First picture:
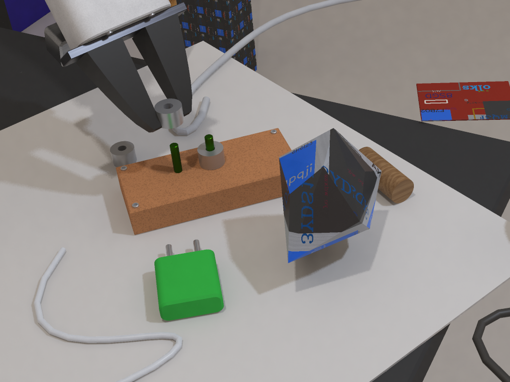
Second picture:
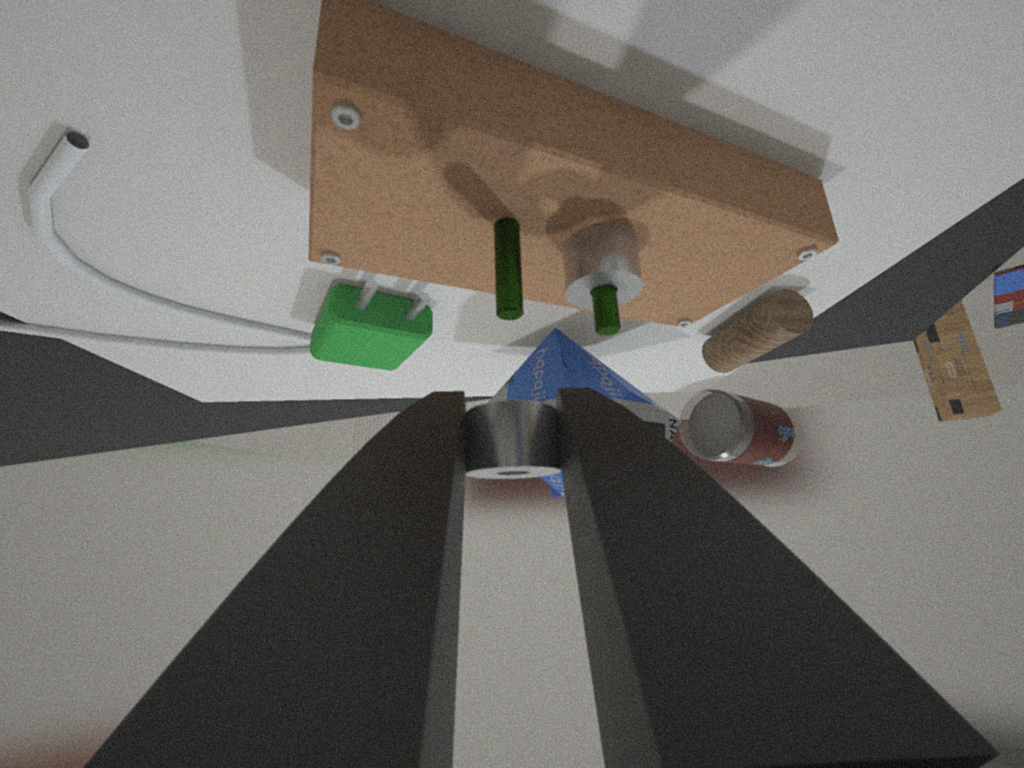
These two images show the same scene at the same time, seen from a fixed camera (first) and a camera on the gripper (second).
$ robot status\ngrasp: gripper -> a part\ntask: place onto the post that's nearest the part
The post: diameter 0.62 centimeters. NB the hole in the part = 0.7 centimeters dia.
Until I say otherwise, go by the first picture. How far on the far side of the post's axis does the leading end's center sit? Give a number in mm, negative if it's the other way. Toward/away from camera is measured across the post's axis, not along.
-2
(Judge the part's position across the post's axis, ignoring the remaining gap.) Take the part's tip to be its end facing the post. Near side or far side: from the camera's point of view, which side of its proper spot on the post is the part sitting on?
Near side
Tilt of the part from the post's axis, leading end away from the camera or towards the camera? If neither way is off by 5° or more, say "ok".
ok
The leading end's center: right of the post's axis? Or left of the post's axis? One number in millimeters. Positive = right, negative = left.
+1
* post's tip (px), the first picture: [173, 144]
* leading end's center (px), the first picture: [170, 121]
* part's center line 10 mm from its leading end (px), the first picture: [168, 109]
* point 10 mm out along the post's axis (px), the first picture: [171, 133]
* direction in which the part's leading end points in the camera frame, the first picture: [0.08, 0.78, 0.63]
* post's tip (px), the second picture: [509, 315]
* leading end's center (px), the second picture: [511, 411]
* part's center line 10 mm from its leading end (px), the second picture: [512, 459]
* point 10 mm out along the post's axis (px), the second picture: [511, 357]
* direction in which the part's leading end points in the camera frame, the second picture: [-0.03, -0.95, 0.30]
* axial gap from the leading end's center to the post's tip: 21 mm
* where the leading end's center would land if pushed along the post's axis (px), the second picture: [508, 319]
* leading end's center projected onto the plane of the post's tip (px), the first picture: [174, 146]
